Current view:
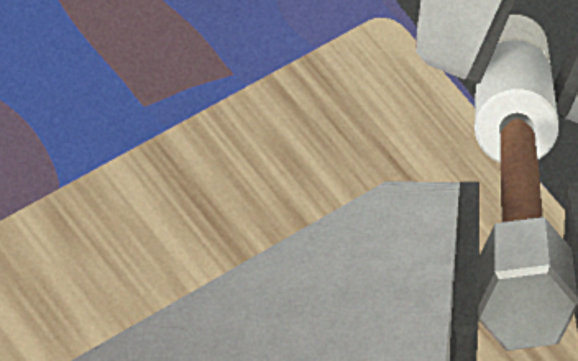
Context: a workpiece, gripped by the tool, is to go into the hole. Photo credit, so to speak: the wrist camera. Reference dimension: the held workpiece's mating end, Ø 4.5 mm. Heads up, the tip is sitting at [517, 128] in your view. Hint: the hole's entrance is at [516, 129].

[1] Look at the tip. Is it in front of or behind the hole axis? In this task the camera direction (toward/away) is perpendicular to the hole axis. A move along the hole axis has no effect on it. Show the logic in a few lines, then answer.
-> Tip at [517, 128], hole at [516, 129]
Gap along the axis ≈ 6.4 mm
Pushed straight in, it lands at [516, 108]
Its miss has a component of 20.4 px toward the viewer
Scale that way ≈ 6.84 px/mm
Offset = 20.4 / 6.84 = 3.0 mm
So: in front
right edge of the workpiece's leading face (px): [528, 128]
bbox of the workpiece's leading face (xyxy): [506, 119, 528, 138]
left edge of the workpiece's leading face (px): [506, 129]
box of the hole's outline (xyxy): [498, 112, 534, 145]
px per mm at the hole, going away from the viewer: 6.8
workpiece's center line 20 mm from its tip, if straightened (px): [521, 204]
